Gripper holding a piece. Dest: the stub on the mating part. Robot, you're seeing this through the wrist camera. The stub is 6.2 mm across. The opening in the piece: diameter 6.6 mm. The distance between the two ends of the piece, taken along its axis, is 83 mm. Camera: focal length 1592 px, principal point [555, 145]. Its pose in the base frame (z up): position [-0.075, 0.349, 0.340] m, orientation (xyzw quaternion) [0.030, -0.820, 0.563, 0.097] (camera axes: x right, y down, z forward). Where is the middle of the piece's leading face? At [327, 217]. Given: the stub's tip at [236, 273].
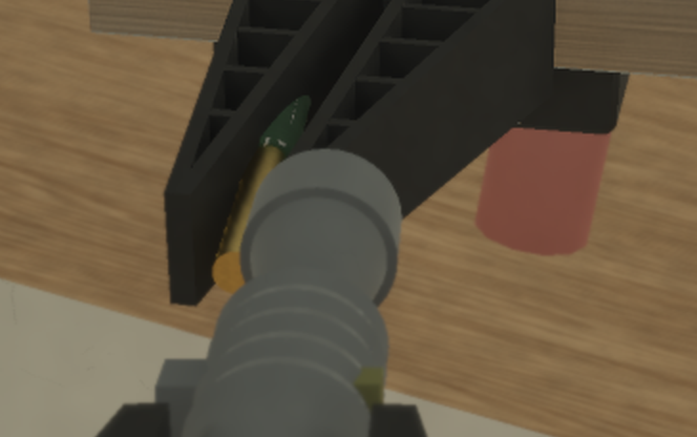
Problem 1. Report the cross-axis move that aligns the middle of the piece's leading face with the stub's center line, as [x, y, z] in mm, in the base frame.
[10.6, -0.2, -15.1]

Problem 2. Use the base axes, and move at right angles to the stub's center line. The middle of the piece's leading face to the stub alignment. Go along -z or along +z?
-z

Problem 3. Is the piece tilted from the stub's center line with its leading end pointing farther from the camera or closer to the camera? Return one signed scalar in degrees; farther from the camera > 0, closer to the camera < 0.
1

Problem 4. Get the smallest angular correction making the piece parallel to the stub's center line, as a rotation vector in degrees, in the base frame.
[-1, 0, 0]

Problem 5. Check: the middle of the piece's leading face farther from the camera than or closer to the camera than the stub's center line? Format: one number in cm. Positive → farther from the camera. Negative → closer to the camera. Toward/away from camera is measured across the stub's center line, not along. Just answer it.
-1.59

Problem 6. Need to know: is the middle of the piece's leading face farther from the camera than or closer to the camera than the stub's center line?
closer

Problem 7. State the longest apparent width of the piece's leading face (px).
149

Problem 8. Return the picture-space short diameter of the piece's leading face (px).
134

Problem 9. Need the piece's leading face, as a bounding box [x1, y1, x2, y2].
[253, 148, 401, 283]

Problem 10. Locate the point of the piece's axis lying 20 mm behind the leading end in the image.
[312, 290]

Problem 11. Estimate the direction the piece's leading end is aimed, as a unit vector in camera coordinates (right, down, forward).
[-0.05, -0.36, 0.93]

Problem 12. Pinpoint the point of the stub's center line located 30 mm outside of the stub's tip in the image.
[202, 391]

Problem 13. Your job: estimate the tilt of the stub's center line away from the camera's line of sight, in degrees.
27

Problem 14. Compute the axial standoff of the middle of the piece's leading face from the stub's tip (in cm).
1.11

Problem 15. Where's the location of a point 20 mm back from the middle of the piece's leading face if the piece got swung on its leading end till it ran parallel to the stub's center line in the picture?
[314, 292]

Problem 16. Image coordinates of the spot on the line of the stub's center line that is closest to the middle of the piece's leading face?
[225, 313]

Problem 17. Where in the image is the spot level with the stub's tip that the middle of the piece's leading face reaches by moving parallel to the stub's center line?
[333, 181]
